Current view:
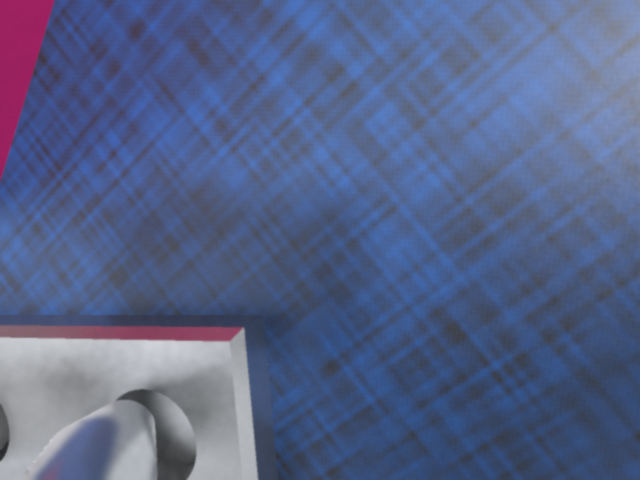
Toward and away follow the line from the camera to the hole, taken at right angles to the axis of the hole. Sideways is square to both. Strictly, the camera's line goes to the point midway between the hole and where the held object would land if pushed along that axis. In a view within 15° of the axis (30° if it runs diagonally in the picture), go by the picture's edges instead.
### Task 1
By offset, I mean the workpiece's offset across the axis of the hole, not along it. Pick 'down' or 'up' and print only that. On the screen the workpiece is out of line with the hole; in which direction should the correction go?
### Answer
down
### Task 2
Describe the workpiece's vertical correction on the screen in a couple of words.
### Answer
Move it down
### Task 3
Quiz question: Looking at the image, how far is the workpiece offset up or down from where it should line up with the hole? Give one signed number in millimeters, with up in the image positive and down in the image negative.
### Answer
+5 mm
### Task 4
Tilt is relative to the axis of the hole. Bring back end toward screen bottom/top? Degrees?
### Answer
Toward screen top, 19°
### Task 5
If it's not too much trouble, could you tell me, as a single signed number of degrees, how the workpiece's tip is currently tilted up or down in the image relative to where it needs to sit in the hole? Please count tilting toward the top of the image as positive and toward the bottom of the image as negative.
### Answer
+19°
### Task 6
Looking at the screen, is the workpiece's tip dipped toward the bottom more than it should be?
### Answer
No
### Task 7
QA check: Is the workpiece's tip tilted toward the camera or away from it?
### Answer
The tip is tilted 5° away from the camera.
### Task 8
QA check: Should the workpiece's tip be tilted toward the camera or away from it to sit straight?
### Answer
The tip should be tilted 5° toward the camera.
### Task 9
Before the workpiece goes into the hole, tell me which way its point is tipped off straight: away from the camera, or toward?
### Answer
Away
